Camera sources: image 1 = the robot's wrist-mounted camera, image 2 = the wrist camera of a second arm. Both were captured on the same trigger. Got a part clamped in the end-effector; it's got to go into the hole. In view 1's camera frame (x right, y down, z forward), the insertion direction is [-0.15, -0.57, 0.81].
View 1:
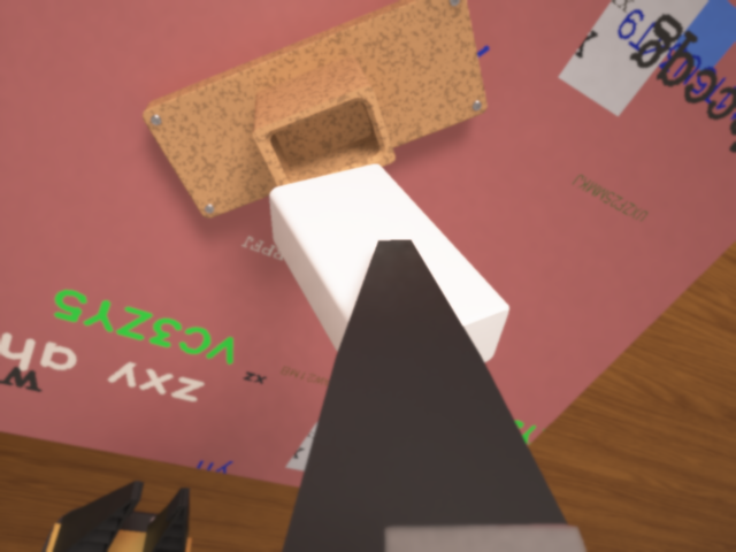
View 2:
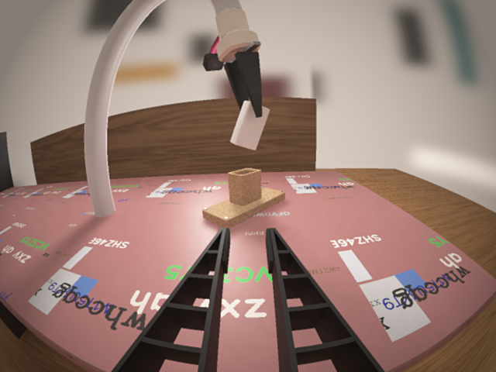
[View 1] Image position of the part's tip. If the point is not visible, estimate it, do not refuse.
[326, 203]
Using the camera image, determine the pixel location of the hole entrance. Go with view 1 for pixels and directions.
[326, 146]
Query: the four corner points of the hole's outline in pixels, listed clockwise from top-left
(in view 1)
[267, 138], [364, 99], [382, 155], [291, 190]
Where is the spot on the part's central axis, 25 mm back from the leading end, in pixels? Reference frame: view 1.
[360, 249]
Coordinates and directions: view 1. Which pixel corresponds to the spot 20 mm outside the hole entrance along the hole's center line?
[331, 167]
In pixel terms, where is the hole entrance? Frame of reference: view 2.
[244, 171]
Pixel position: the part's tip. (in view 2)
[242, 146]
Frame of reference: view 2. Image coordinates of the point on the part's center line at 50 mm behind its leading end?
[253, 116]
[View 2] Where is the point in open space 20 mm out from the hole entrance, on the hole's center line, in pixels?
[244, 159]
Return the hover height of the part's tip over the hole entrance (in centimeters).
4.24 cm
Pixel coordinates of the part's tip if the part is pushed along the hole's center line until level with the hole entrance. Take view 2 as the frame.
[243, 172]
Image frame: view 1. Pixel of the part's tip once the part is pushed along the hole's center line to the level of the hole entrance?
[317, 154]
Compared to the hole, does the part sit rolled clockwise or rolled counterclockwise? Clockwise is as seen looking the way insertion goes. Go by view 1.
clockwise
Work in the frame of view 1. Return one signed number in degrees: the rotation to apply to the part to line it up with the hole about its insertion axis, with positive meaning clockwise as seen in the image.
-19
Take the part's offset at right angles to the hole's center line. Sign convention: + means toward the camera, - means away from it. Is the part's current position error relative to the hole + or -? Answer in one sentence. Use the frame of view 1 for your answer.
The error is -.
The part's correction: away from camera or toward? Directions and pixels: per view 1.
Toward the camera.
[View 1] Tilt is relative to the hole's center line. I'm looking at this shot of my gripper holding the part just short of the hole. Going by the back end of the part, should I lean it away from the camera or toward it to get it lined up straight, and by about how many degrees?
Toward the camera, 13°
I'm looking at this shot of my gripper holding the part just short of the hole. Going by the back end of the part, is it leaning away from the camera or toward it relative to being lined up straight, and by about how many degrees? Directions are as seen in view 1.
Away from the camera, 13°
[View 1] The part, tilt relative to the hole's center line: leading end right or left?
left
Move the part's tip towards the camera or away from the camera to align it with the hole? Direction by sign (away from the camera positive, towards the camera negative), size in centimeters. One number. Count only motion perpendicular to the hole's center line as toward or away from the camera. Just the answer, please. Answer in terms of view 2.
0.42
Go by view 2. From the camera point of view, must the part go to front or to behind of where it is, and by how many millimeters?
To behind, 4.2 mm
